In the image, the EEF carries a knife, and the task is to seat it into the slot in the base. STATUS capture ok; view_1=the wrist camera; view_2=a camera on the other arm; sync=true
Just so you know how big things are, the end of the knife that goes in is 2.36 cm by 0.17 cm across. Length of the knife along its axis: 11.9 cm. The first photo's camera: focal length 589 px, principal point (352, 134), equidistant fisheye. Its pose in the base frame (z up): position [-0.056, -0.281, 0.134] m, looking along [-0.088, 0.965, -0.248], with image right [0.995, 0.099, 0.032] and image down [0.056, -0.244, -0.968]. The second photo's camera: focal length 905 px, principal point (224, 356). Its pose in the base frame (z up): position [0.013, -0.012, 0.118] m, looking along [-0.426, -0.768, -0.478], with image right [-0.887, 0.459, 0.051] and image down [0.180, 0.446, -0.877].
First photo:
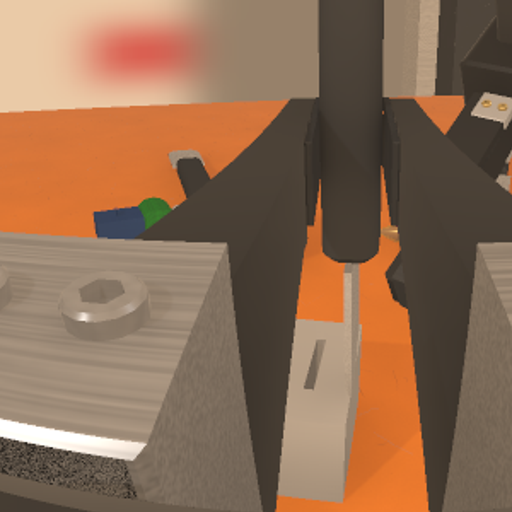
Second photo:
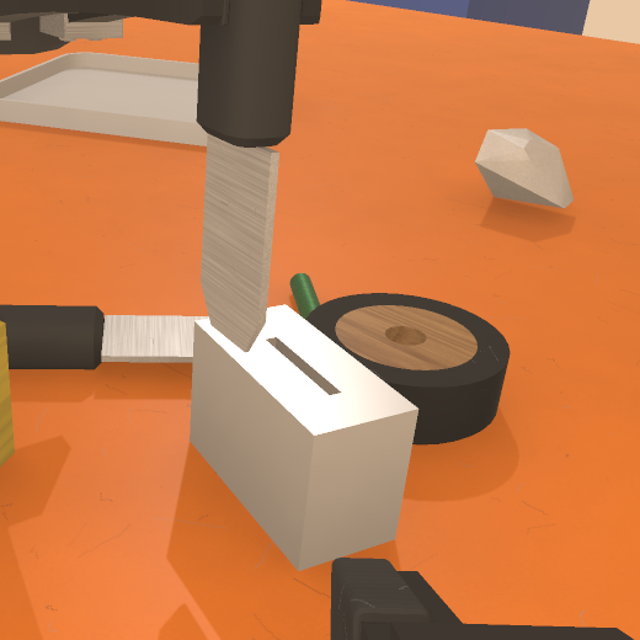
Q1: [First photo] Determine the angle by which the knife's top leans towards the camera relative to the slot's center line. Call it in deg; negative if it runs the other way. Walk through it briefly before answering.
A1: Tip at (352, 377)
50 mm back along its center line: (352, 209)
If it were straight, that would be at (359, 206)
The difference has a component of 3.3 px towards the camera
At about 1.59 px/mm, that's 3.3 / 1.59 = 2.1 mm
Its top leans asin(2.1 / 50) = 2° that way, so its tip points away from the camera
Answer: 2

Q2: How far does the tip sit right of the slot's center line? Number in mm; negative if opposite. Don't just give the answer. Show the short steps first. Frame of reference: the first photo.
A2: Tip at (352, 377), slot at (315, 362)
Gap along the axis ≈ 3.5 mm
Pushed straight in, it lands at (351, 387)
Its miss has a component of 36.9 px right
Scale that way ≈ 3.6 px/mm
Offset = 36.9 / 3.6 = 10.2 mm
Answer: 10.2

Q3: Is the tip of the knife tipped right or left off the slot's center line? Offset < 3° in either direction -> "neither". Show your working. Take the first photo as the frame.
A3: Tip at (352, 377)
50 mm back along its center line: (352, 209)
If it were straight, that would be at (359, 206)
The difference has a component of 7.1 px left
At about 4.34 px/mm, that's 7.1 / 4.34 = 1.6 mm
Its top leans asin(1.6 / 50) = 2° that way, so its tip points right
Answer: neither

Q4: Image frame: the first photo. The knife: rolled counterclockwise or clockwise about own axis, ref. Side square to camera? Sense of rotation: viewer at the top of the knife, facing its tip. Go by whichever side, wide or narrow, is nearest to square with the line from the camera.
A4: clockwise

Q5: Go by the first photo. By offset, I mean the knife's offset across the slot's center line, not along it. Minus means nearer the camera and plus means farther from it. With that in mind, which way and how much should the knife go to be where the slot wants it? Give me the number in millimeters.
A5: +11.0 mm

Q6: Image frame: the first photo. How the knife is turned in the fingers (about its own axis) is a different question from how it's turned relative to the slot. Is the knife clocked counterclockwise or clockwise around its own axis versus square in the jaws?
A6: clockwise
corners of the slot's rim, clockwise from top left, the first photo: (317, 339), (326, 340), (313, 389), (303, 388)
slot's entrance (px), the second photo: (301, 364)
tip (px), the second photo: (229, 338)
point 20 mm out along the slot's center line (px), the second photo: (311, 272)
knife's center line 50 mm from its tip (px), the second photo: (245, 81)
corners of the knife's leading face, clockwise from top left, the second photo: (210, 325), (214, 324), (248, 351), (244, 352)
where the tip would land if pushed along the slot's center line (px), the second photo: (228, 353)

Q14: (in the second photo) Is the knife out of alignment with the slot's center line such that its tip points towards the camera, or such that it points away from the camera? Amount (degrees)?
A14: towards, 3°
